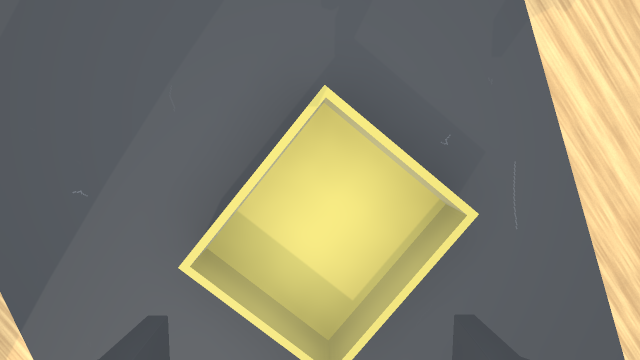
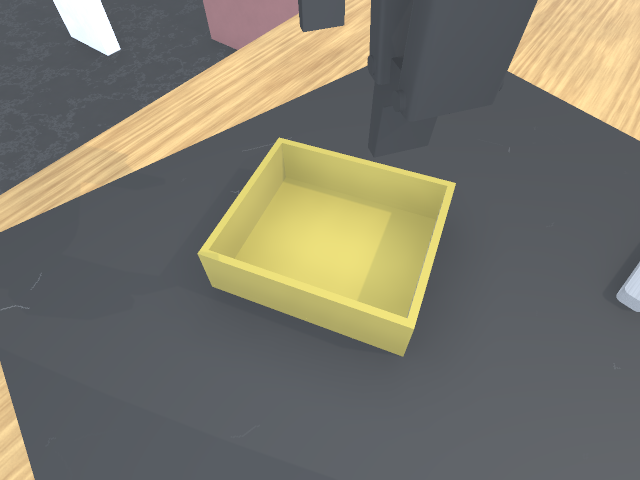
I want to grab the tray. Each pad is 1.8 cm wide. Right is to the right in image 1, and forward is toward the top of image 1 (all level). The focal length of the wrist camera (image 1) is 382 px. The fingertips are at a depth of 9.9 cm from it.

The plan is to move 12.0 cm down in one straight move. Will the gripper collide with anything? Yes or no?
Yes

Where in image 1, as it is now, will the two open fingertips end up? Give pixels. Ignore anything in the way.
(248, 230) and (376, 230)

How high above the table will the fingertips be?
-0.2 cm
